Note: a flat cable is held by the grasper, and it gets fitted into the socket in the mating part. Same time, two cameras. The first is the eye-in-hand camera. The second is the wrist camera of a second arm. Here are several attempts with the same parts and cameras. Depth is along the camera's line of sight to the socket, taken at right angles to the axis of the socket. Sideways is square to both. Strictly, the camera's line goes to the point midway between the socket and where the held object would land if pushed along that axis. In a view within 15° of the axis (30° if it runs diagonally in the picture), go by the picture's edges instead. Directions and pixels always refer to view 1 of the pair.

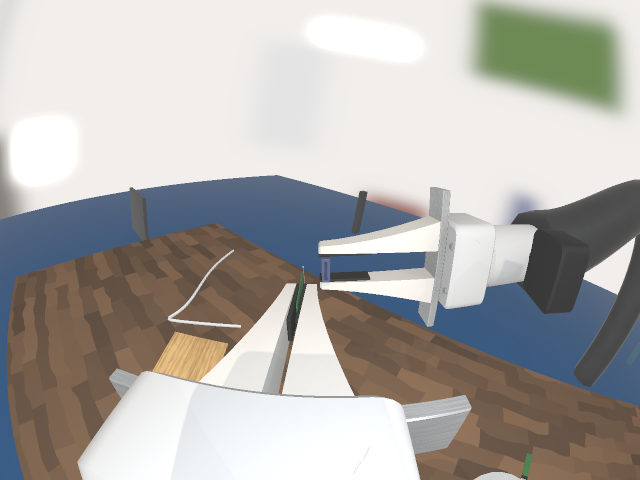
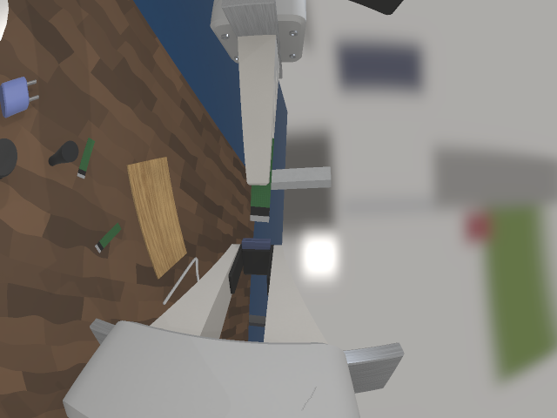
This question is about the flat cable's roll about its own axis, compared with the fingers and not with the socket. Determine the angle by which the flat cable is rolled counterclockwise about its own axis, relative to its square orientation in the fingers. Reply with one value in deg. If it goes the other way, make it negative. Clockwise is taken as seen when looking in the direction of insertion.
0

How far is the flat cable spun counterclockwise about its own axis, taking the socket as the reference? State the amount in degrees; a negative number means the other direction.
-1
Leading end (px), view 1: (303, 275)

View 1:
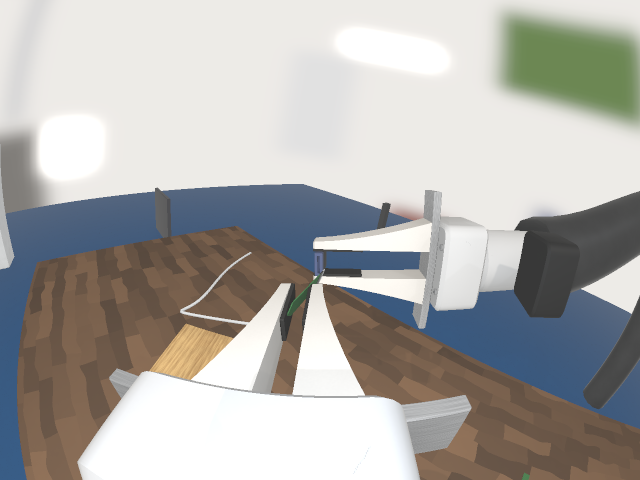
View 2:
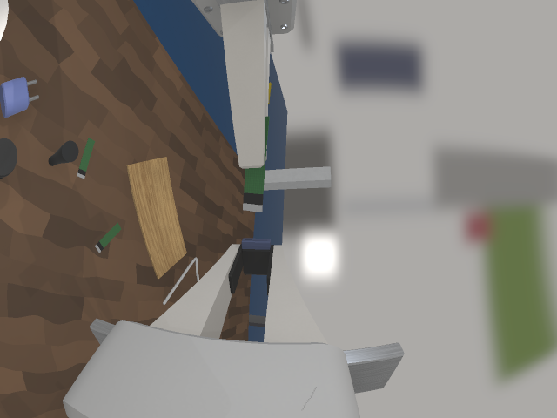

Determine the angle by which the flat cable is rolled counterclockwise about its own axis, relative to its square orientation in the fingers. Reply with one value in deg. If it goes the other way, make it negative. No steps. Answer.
-24

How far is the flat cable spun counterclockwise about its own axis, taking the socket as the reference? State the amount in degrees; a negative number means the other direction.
-23
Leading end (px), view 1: (321, 277)

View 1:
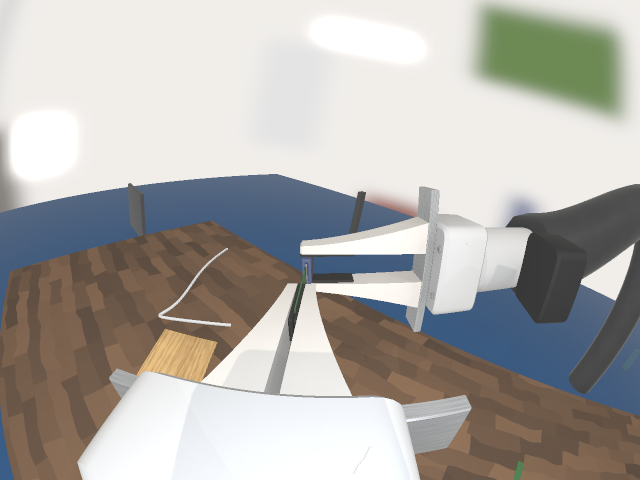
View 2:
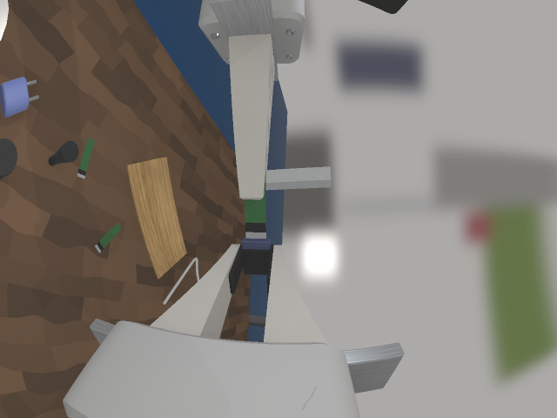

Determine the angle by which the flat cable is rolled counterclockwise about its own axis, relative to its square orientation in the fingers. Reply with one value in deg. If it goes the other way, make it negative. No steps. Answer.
0

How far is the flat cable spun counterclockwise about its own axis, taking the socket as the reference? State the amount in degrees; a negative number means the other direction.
0
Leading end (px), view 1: (306, 272)

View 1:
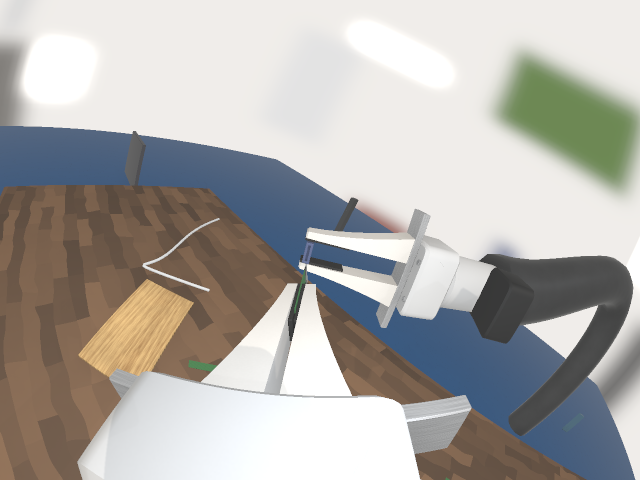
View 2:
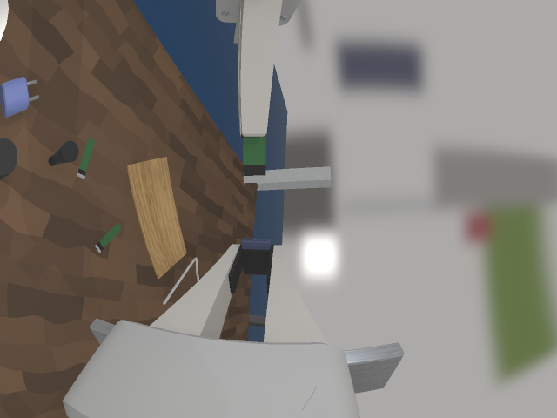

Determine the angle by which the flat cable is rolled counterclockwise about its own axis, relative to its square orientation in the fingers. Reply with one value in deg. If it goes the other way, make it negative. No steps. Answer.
0

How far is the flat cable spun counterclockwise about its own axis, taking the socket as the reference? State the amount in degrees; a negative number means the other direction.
+15
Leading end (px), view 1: (306, 272)
